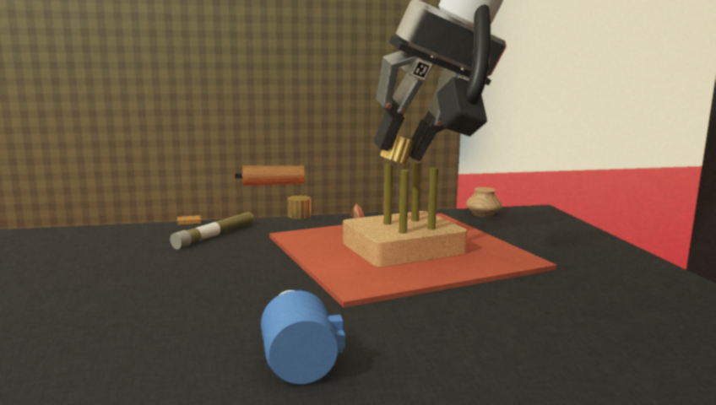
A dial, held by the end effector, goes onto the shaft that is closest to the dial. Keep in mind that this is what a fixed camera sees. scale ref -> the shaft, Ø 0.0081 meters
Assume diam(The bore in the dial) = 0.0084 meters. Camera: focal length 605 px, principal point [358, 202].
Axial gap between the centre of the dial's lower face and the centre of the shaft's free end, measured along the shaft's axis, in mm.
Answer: 6.6 mm
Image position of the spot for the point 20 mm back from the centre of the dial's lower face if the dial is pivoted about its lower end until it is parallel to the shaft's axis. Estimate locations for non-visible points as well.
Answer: [393, 139]
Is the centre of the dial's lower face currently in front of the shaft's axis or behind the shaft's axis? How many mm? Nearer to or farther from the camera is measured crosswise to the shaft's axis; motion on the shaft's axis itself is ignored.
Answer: Unclear from this view: probably between 26.0 mm in front and 3.0 mm in front. I'd look again from closer, or from another side.
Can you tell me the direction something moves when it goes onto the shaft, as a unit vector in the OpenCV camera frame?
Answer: [-0.01, 0.97, 0.24]
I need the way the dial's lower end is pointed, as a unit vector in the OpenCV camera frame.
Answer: [-0.31, 0.94, 0.14]
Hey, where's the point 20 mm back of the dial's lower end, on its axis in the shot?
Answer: [399, 139]
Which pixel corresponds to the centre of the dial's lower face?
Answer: [393, 159]
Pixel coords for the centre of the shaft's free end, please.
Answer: [388, 164]
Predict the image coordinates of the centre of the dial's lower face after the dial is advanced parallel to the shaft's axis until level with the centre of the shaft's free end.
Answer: [393, 166]
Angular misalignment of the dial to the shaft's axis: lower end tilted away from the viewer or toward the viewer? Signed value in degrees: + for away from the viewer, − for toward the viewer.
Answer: -6.9
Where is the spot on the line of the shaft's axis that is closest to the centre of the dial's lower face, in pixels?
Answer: [389, 157]
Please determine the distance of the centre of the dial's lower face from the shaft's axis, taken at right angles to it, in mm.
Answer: 9.5 mm
